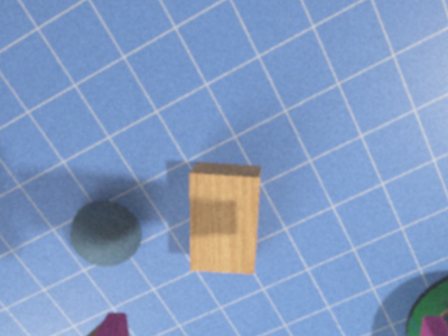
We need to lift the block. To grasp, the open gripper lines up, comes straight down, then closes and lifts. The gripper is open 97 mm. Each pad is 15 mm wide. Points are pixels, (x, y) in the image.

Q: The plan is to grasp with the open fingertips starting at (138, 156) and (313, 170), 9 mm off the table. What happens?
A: It's held firmly, and lifts cleanly.
